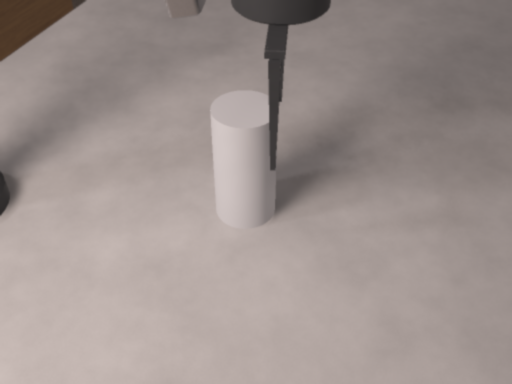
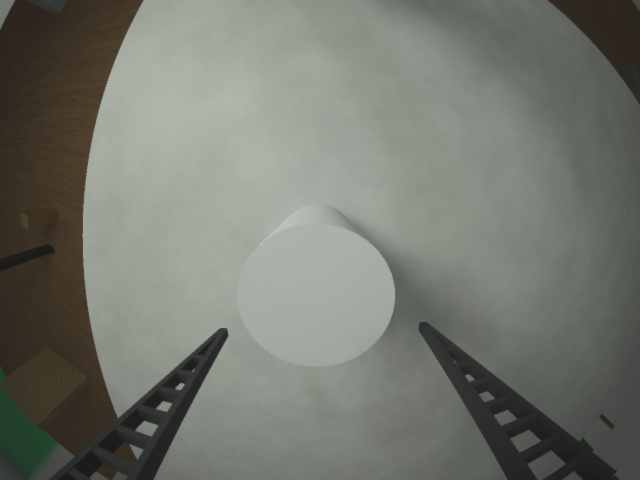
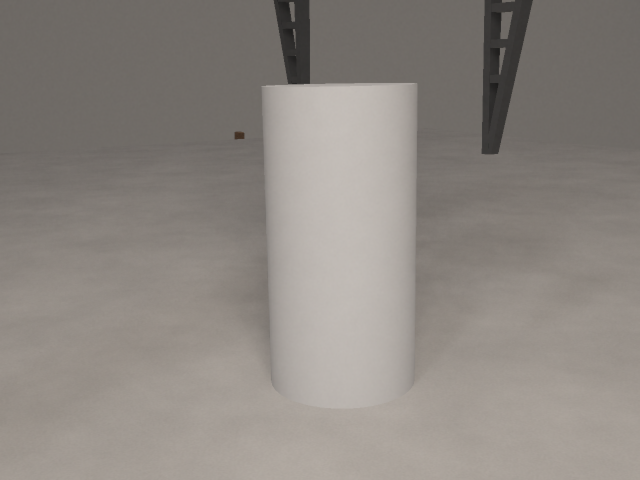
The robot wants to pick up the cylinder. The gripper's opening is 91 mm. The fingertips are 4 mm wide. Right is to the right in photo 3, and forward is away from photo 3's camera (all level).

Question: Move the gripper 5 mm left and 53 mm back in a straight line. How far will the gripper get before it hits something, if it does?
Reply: About 31 mm
